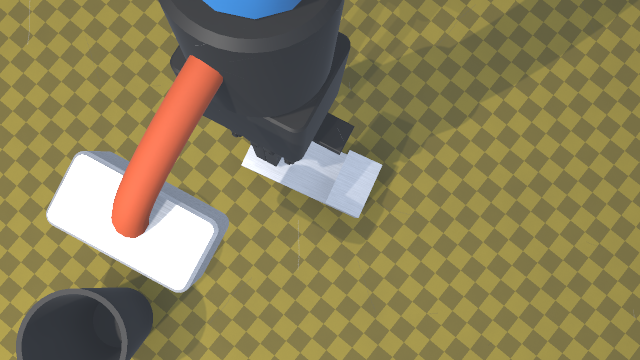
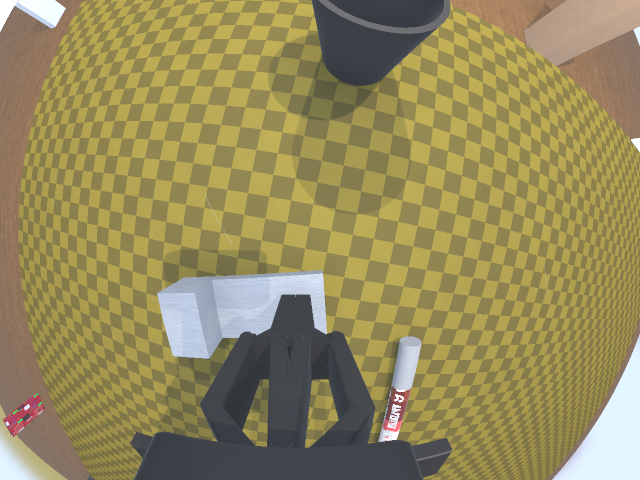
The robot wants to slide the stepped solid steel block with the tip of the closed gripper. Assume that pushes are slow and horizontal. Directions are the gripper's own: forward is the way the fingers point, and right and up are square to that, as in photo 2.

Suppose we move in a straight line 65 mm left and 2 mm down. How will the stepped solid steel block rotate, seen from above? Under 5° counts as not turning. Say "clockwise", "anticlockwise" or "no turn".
no turn

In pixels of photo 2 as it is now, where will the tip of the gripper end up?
[199, 311]

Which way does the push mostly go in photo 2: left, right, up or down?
left

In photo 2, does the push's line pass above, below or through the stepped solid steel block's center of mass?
Through it

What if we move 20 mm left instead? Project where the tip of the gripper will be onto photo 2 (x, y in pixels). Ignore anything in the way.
[264, 310]

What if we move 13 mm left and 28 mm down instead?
[279, 345]

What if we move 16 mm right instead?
[321, 309]

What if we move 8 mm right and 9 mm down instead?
[310, 321]

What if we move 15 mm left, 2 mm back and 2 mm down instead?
[273, 314]

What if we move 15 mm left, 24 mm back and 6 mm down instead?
[269, 339]
